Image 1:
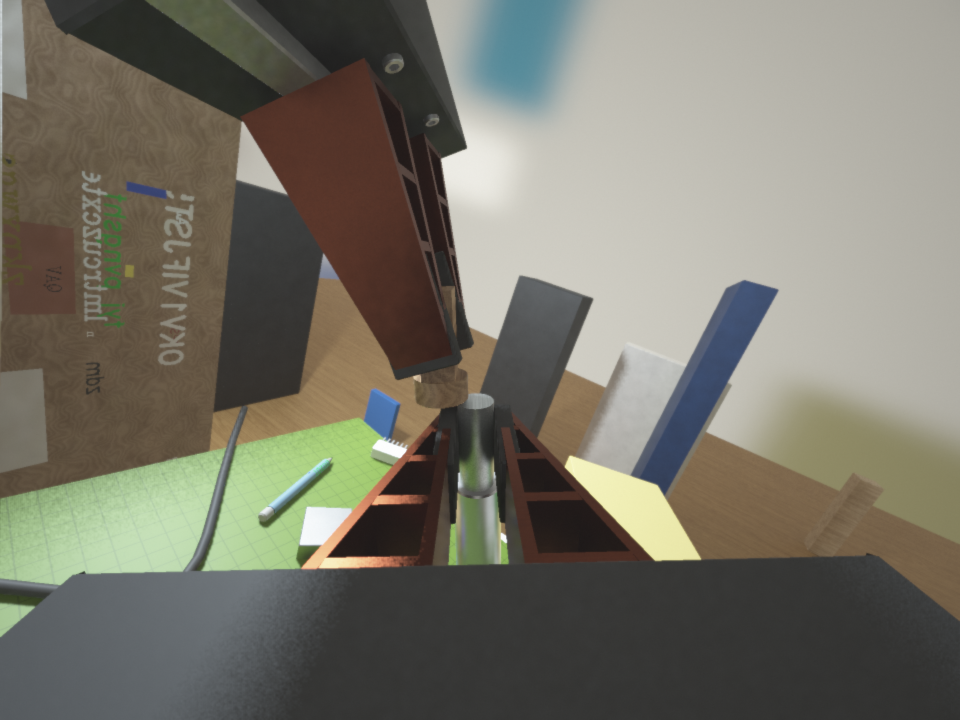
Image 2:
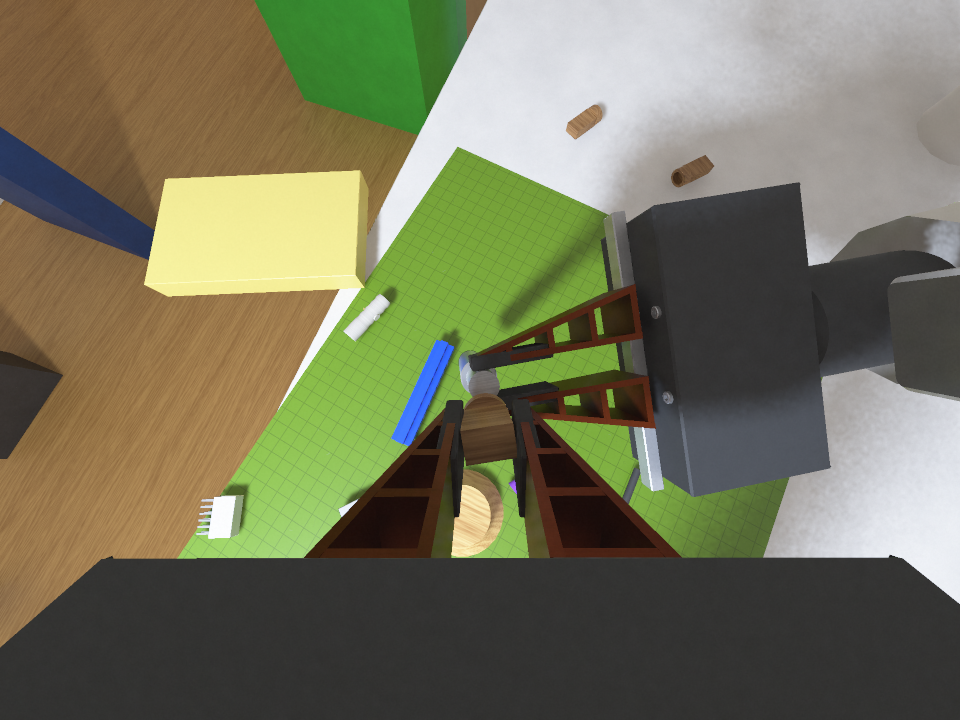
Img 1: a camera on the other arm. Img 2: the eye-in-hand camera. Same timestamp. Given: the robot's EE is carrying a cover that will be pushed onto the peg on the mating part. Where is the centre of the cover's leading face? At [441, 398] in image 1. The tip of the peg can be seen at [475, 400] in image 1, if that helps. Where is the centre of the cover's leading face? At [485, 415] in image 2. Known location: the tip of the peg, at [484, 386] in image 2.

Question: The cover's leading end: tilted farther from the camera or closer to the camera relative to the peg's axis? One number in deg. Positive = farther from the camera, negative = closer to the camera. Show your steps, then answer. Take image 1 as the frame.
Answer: If it were straight, the cover would be seen about 65° from end-on
It's seen about 68° from end-on
Its rear end leans 68 - 65 = 3° farther from the camera, so its leading end points closer to the camera
=> -3
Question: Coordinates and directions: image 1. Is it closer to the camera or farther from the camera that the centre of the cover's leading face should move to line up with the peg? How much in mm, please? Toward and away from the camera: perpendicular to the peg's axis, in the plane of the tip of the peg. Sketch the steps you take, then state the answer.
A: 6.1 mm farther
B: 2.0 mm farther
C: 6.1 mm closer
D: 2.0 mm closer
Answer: Leading end at [441, 398], peg at [475, 400]
Gap along the axis ≈ 0.6 mm
Pushed straight on, it lands at [441, 399]
Its miss has a component of 2.6 px farther from the camera
Scale that way ≈ 1.27 px/mm
Offset = 2.6 / 1.27 = 2.0 mm
=> D
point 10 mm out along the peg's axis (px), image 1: [474, 373]
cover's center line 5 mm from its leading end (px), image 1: [441, 384]
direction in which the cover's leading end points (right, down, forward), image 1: [0.02, 0.96, 0.27]
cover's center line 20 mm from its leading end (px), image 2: [487, 429]
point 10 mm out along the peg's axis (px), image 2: [486, 390]
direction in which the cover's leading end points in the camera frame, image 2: [-0.01, -0.07, 1.00]
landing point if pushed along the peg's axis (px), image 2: [485, 415]
